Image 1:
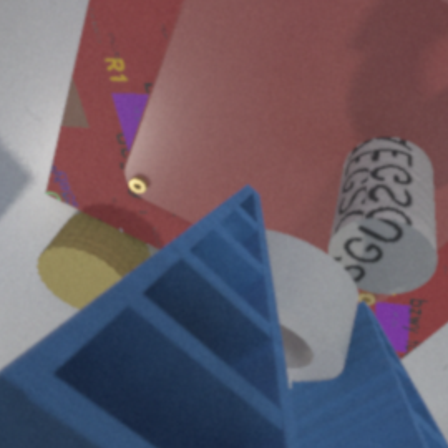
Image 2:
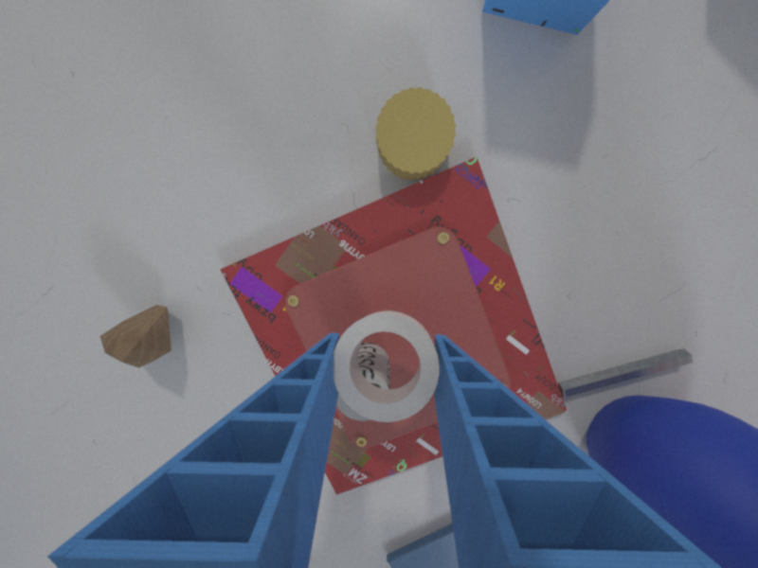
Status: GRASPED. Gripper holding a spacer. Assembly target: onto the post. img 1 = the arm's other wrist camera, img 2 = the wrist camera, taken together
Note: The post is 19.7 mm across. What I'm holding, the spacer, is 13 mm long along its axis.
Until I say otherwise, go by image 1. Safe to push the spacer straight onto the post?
No. Swing the spacer's back end 5° right and 11° toward the camera, pivoting on its leading end. Move the spacer 18.3 mm right and 5.2 mm toward the camera. Then slide it straight on.
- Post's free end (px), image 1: [381, 258]
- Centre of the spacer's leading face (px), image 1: [277, 277]
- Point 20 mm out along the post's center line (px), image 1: [374, 354]
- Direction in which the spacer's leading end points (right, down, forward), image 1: [0.30, -0.69, 0.65]
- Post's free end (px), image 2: [362, 395]
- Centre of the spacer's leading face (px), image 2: [388, 357]
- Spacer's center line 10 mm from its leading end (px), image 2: [385, 365]
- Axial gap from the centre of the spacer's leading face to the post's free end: 5.0 mm
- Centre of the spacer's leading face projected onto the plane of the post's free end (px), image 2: [388, 351]
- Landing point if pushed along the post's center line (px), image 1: [282, 257]
